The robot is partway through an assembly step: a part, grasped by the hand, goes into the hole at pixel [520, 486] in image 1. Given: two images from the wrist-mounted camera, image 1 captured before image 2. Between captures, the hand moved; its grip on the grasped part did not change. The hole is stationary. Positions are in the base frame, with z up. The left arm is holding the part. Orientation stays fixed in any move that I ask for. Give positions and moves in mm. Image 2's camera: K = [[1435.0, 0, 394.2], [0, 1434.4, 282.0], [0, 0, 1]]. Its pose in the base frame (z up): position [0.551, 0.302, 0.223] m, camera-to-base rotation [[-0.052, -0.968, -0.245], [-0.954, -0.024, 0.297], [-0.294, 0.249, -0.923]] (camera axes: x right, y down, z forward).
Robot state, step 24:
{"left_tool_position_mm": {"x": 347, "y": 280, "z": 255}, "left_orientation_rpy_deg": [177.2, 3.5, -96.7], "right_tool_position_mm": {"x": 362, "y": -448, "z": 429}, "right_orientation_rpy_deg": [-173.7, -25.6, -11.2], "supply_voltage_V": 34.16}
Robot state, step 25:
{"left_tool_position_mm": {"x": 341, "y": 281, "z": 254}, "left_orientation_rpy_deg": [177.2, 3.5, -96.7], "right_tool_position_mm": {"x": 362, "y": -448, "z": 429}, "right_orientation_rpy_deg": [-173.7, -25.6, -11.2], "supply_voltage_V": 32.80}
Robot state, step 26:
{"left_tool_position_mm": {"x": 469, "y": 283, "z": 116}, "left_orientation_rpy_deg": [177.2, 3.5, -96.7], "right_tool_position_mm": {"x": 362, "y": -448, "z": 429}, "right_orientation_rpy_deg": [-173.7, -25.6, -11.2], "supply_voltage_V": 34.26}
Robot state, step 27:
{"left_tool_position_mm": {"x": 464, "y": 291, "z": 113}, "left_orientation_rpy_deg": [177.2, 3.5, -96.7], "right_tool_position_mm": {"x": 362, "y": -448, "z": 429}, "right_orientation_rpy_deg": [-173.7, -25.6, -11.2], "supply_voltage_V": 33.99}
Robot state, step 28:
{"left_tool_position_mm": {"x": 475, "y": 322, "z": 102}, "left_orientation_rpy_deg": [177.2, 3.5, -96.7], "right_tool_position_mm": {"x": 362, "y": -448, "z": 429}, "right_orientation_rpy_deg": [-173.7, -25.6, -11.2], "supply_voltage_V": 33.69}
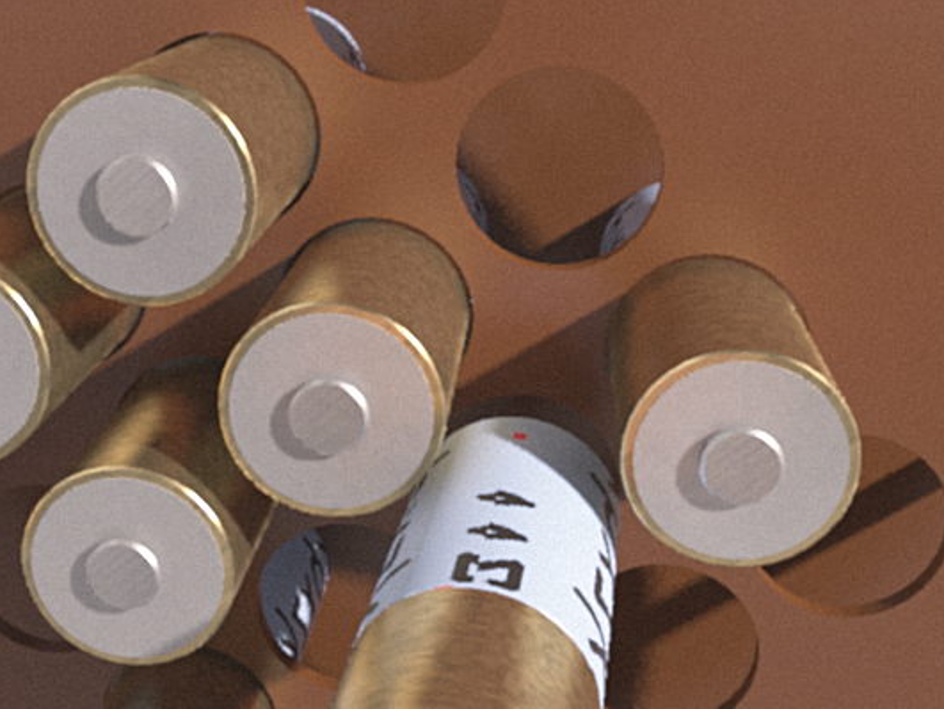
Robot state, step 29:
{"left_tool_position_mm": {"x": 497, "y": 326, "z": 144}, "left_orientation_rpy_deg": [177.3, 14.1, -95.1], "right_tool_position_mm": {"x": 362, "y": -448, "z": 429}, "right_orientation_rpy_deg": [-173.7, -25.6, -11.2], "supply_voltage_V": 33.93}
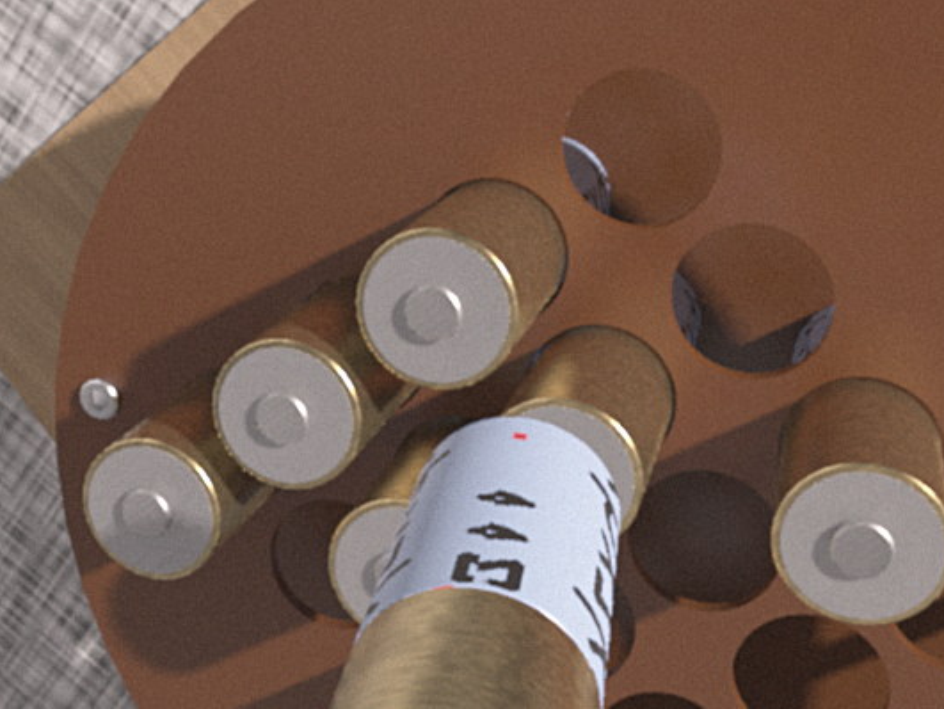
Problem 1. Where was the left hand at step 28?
{"x": 475, "y": 322, "z": 102}

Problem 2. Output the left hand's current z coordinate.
144 mm

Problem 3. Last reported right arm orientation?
[-173.7, -25.6, -11.2]

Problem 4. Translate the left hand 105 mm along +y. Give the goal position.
{"x": 497, "y": 431, "z": 144}
